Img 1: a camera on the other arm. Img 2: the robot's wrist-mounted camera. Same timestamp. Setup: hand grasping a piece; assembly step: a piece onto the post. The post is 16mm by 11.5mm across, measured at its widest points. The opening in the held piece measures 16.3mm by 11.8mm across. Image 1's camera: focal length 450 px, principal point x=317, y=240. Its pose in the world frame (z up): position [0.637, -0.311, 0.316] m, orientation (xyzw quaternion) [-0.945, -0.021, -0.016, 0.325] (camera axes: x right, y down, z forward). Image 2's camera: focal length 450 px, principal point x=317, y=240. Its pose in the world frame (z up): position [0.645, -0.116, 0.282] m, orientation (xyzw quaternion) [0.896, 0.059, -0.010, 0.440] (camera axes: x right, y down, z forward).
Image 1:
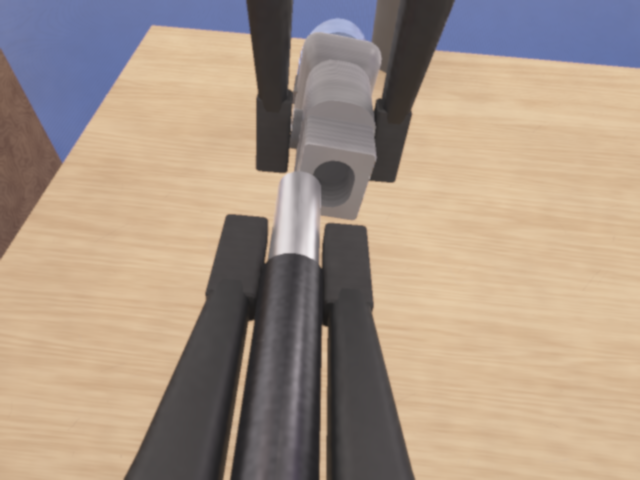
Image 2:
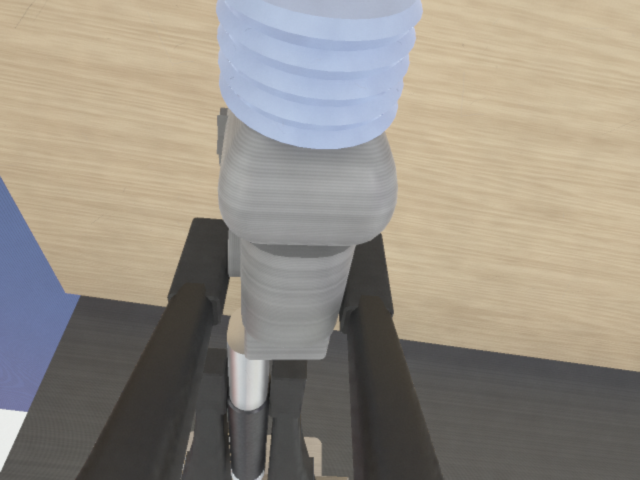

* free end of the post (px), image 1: x=299, y=196
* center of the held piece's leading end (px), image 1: x=332, y=184
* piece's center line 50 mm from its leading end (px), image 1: x=332, y=100
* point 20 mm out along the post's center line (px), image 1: x=302, y=156
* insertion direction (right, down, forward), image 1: [-0.02, 0.68, -0.73]
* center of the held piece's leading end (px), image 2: x=284, y=318
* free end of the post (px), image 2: x=249, y=328
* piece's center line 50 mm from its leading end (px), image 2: x=301, y=156
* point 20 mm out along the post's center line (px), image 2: x=250, y=279
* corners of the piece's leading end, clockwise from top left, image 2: x=247, y=282, x=318, y=282, x=326, y=359, x=244, y=360
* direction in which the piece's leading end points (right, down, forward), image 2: [-0.11, 0.71, 0.70]
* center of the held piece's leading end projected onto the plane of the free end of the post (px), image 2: x=283, y=332
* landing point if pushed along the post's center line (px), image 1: x=332, y=198
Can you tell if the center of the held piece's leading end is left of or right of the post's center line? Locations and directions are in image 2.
right
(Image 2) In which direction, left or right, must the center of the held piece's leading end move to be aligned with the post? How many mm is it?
left, 8.9 mm
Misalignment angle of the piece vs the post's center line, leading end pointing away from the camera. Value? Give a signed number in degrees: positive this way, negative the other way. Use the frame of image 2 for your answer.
1
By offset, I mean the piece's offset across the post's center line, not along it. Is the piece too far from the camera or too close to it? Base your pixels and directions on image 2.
Too close to the camera, by 0.8 mm.
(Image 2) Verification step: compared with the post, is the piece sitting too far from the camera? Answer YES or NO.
NO
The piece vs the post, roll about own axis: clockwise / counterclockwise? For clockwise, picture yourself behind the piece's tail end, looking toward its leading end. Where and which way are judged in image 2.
counterclockwise
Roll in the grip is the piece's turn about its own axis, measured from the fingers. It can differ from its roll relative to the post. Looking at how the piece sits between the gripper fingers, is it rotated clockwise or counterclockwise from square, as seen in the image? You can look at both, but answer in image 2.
Counterclockwise
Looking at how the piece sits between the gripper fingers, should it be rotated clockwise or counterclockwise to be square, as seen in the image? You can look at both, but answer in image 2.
Clockwise
